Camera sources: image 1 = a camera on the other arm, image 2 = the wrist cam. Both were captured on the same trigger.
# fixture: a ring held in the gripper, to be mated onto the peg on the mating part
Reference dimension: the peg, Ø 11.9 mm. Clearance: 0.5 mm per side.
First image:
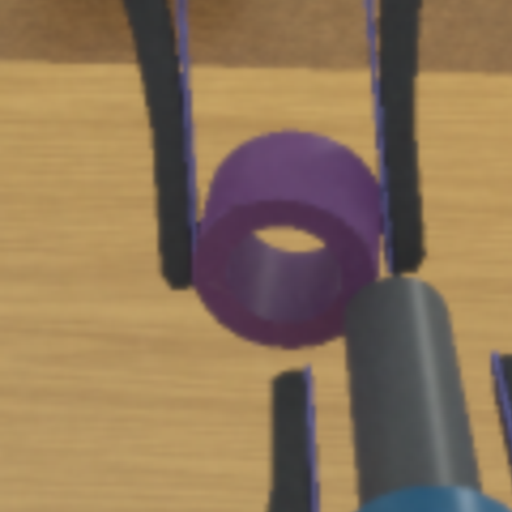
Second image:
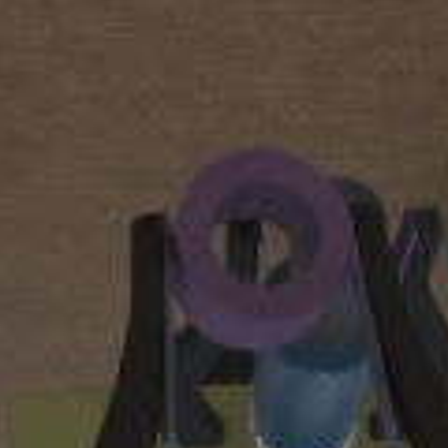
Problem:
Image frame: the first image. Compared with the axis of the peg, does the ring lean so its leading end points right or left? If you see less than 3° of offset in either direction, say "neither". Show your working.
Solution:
Leading end at [283, 276]
10 mm back along its center line: [292, 225]
If it were straight, that would be at [282, 228]
The difference has a component of 10.4 px right
At about 8.67 px/mm, that's 10.4 / 8.67 = 1.2 mm
Its rear end leans asin(1.2 / 10) = 7° that way, so its leading end points left
Answer: left

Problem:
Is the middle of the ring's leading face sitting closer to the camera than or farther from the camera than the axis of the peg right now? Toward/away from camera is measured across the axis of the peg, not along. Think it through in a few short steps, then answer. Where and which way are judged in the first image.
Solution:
The first image: leading end at [283, 276], peg at [396, 321]
The second image: leading end at [249, 267], peg at [340, 220]
Let g be the gap along the axis, d the offset away from the first image's camera, and s the offset to the right in the first image
s ≈ -11.9 mm
In the first image it looks 6.4 mm out along the axis: 0.58 g - 0.82 d - 0.05 s = 6.4
In the second image it looks -8.0 mm out along the axis: 0.36 g + 0.9 d + 0.25 s = -8.0
Solving: g = 1.4 mm, d = -6.1 mm
Answer: closer
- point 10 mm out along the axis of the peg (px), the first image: [389, 271]
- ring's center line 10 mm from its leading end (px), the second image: [260, 242]
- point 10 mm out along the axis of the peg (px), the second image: [346, 191]
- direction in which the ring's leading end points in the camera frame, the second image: [-0.05, 0.47, 0.88]
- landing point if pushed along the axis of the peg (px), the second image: [248, 270]
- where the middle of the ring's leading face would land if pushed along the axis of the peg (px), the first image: [284, 283]

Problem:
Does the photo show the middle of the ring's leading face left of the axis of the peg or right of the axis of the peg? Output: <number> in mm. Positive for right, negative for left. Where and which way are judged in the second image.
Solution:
-10.6

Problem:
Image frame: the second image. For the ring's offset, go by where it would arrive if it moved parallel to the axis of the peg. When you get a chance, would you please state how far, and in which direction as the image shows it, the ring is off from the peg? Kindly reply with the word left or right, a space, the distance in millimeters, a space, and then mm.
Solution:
left 10.6 mm
